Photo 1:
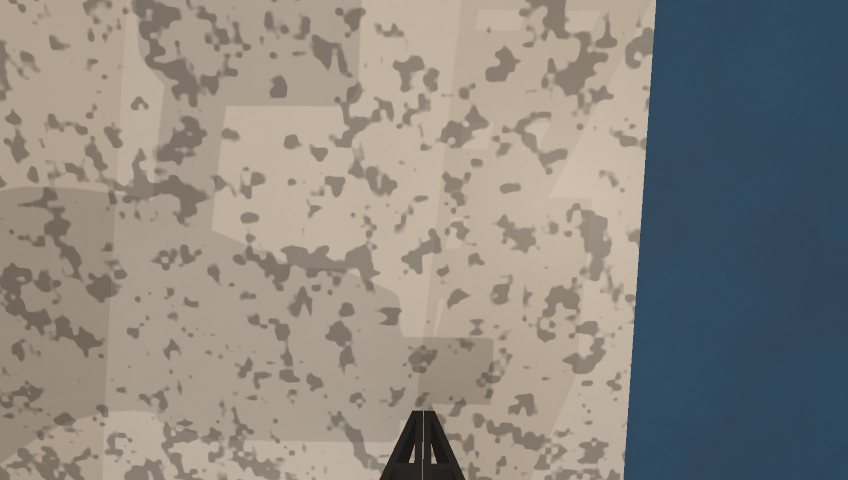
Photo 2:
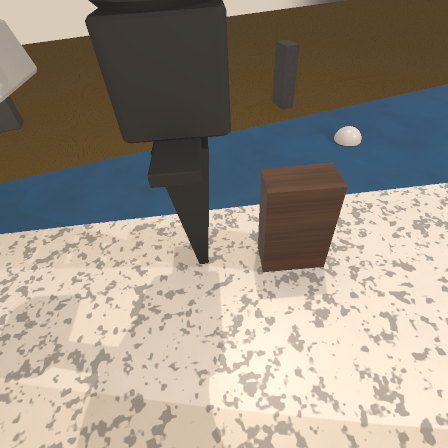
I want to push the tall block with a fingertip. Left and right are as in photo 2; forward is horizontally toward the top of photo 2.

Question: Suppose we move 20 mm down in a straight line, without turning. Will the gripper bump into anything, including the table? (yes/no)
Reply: yes
